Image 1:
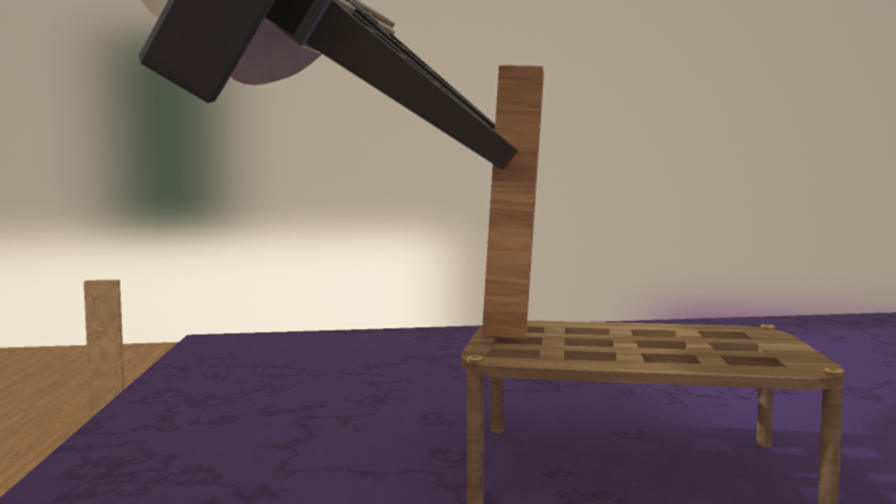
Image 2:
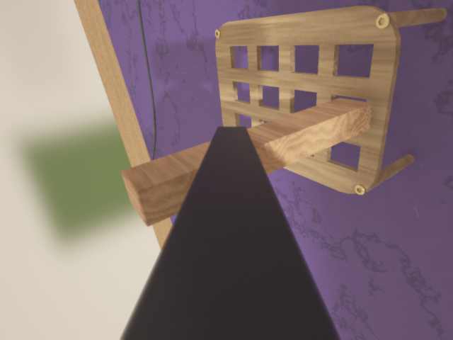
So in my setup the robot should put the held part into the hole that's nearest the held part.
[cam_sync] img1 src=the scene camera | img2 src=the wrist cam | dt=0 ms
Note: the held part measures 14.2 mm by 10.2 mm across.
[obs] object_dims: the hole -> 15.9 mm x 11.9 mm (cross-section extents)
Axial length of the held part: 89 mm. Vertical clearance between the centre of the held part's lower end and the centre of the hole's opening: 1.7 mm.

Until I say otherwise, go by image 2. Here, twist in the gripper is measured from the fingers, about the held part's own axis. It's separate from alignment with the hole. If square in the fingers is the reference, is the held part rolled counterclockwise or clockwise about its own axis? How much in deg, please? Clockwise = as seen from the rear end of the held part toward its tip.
8 deg counterclockwise
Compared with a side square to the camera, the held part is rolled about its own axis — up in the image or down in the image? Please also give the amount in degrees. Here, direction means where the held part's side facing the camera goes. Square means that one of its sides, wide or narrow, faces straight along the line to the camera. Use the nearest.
29 deg down
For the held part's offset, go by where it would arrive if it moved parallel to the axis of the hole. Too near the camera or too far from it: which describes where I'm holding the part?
Too near the camera.
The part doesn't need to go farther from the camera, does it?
Yes, it does.
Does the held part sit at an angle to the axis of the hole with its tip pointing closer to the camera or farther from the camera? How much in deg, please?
4 deg closer
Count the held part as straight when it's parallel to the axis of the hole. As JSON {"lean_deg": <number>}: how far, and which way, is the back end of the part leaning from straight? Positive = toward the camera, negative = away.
{"lean_deg": -4}
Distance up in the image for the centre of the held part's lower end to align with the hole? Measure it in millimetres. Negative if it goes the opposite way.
1.8
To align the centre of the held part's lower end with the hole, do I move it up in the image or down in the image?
Up
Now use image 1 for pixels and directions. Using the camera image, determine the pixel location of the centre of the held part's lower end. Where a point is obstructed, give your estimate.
(504, 335)
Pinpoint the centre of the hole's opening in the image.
(518, 340)
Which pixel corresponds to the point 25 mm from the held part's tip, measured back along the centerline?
(509, 261)
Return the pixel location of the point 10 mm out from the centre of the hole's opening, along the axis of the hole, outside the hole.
(518, 311)
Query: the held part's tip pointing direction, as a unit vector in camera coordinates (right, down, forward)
[-0.06, 1.00, 0.06]
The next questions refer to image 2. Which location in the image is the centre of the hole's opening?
(346, 111)
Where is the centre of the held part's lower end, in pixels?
(354, 113)
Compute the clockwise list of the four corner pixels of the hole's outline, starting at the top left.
(331, 94), (366, 99), (363, 129), (329, 121)
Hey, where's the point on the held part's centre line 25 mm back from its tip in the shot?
(309, 130)
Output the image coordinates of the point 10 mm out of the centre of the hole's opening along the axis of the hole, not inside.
(331, 117)
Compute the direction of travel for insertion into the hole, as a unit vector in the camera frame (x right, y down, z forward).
[0.80, -0.33, 0.50]
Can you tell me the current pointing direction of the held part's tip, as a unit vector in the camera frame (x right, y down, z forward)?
[0.83, -0.34, 0.44]
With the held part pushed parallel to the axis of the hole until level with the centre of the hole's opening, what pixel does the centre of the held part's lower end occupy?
(357, 112)
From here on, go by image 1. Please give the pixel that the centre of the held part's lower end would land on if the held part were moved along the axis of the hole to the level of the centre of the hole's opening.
(504, 340)
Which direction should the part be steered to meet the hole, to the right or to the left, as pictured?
It should be steered to the right.
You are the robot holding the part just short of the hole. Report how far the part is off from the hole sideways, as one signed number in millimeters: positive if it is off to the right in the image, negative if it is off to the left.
-4.7 mm
